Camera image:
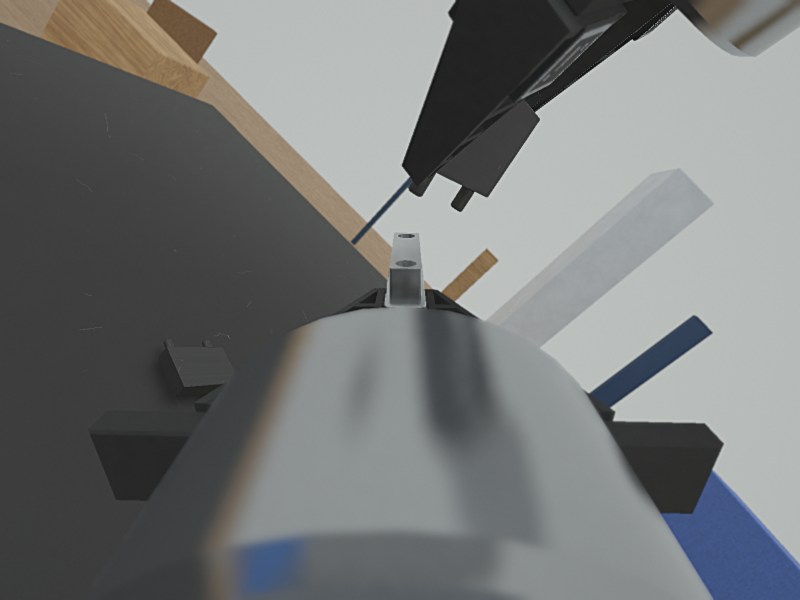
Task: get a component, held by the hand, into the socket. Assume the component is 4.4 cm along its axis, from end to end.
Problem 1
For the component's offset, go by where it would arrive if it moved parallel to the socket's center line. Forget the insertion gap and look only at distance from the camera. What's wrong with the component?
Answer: Too far from the camera.
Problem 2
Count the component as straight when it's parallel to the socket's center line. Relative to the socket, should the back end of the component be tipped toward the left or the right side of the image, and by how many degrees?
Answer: Toward the left side, 30 degrees
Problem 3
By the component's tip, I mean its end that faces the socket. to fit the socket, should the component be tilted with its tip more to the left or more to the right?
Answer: right
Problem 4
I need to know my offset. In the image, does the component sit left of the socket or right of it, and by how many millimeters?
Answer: Right of it, 10.0 mm
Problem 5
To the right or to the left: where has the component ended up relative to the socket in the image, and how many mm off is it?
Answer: To the right, 10.0 mm
